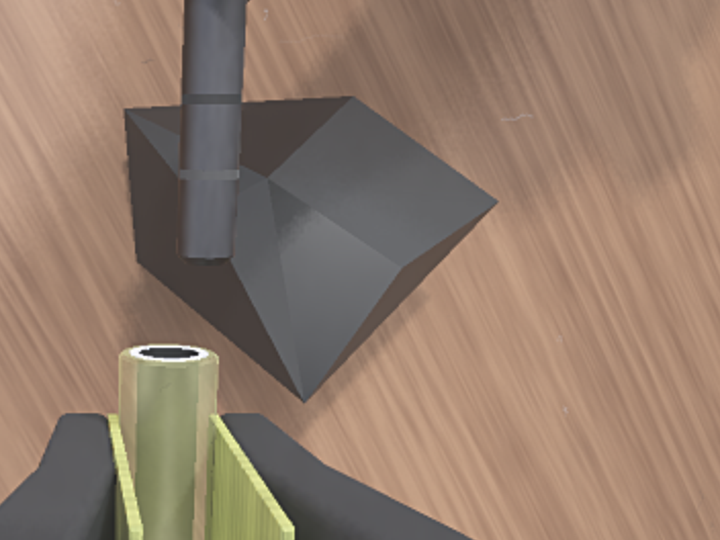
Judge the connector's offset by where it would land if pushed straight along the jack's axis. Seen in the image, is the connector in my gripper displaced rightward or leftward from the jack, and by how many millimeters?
Rightward, 3.6 mm
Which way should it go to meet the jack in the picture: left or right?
Left
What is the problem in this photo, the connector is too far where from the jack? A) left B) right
B
